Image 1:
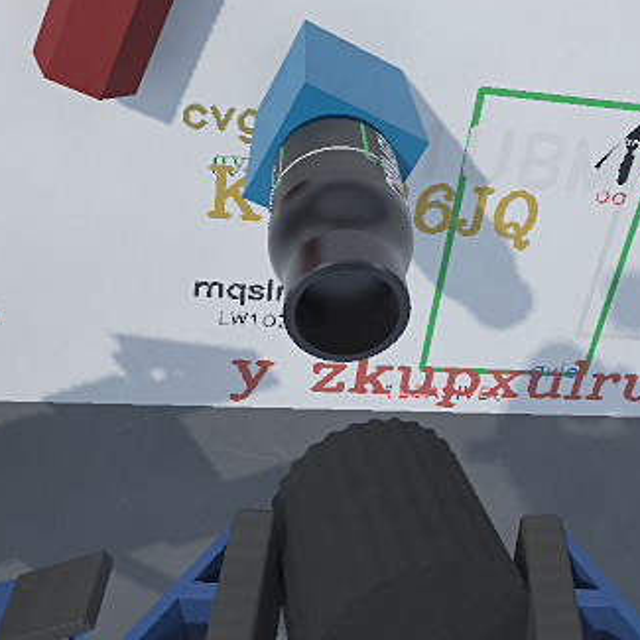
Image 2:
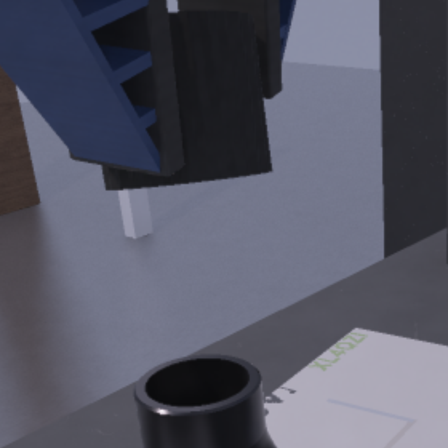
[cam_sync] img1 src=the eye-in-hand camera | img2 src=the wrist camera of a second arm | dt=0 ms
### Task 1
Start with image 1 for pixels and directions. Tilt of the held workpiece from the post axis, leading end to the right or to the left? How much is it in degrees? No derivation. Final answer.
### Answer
10.4° left

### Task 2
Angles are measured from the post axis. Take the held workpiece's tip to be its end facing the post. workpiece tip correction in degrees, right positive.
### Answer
10.4

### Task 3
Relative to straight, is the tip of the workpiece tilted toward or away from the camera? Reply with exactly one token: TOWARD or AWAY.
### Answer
AWAY

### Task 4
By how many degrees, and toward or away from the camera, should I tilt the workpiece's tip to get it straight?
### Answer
7.7 degrees, toward the camera.

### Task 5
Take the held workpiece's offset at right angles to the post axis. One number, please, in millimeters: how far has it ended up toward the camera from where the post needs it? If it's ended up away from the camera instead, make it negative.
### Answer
-4.1 mm
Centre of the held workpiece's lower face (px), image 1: (368, 502)
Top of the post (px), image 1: (347, 314)
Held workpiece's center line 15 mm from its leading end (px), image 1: (393, 576)
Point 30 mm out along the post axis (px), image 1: (356, 417)
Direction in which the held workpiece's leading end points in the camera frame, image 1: [-0.30, -0.30, 0.91]
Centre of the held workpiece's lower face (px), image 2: (190, 180)
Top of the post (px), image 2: (197, 381)
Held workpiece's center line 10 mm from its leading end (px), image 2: (182, 127)
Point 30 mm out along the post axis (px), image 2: (179, 251)
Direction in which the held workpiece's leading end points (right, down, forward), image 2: [0.10, 0.96, 0.28]
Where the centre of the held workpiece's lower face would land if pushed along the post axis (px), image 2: (215, 381)
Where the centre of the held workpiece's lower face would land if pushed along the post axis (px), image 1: (352, 328)
